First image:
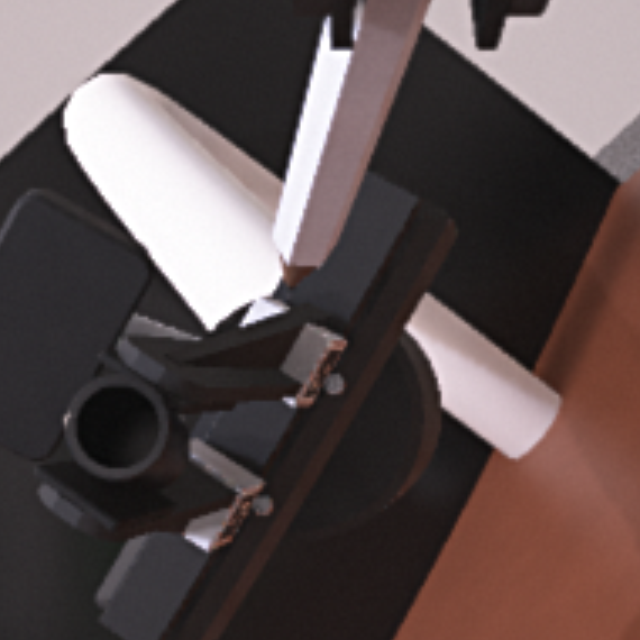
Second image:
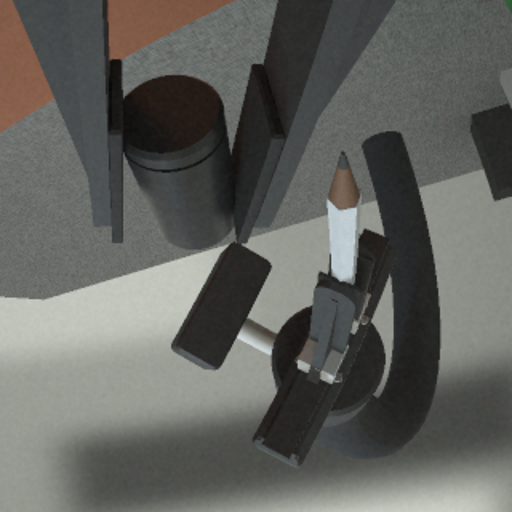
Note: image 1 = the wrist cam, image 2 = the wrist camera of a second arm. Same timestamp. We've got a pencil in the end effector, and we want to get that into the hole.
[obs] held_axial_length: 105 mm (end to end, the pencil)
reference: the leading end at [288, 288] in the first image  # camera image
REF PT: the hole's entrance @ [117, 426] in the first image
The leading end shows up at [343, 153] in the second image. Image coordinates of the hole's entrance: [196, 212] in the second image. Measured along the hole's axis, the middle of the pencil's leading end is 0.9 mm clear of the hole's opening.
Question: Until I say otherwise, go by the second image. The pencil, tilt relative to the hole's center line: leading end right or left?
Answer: left
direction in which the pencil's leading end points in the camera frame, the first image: [-0.10, 0.45, 0.89]
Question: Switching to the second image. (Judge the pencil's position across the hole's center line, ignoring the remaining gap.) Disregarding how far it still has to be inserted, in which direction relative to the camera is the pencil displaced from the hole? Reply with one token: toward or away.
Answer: away
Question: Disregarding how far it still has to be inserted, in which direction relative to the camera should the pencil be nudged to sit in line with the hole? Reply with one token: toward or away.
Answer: toward
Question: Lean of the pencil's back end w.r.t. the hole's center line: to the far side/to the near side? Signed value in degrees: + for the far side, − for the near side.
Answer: 4
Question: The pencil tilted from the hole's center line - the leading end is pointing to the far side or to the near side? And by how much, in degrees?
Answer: 4° to the near side
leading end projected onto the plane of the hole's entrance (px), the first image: [288, 290]
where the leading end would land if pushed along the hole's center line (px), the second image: [343, 150]
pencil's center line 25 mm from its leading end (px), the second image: [344, 204]
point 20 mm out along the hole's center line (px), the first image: [92, 408]
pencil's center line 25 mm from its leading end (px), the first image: [309, 224]
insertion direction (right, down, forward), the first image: [0.03, 0.36, 0.93]
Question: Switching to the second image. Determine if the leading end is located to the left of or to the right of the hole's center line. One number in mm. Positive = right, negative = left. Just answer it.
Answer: 30.1
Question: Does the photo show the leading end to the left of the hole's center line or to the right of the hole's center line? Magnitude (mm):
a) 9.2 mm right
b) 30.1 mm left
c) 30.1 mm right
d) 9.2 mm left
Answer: c
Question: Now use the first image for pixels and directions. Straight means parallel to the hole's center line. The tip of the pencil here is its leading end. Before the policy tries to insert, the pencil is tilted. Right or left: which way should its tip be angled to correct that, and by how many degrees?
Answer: Right, 7 degrees
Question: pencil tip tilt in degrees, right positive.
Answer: -7
